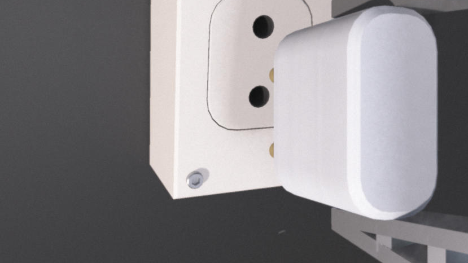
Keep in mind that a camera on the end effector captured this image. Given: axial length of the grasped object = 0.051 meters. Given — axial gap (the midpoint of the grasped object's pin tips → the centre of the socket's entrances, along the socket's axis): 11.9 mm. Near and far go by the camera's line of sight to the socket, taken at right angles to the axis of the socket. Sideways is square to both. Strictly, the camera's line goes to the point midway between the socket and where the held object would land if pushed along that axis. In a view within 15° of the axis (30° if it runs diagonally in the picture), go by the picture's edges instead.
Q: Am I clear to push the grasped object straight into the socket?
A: Not yet. Tilt the grasped object's tail end 13° toward the bottom of the picture and 9° to the far side, pivoting on its tip. Turn it 3° counterclockwise, as seen from its tail end. Move the grasped object 9.7 mm toward the top of the picture and 4.6 mm to the near side. Then guide it straight in.

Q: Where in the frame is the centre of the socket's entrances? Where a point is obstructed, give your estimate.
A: (261, 62)

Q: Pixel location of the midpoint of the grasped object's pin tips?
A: (276, 112)

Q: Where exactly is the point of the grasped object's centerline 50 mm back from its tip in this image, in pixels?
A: (395, 112)

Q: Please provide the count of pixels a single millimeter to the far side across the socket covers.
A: 3.3

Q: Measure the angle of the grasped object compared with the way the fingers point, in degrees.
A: 21°

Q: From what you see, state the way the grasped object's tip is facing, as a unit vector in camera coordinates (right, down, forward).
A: [-0.36, 0.00, 0.93]

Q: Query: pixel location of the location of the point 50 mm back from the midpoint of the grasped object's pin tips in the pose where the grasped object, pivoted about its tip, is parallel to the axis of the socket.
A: (399, 189)

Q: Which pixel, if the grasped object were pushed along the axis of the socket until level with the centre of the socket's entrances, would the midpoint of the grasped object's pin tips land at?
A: (257, 101)
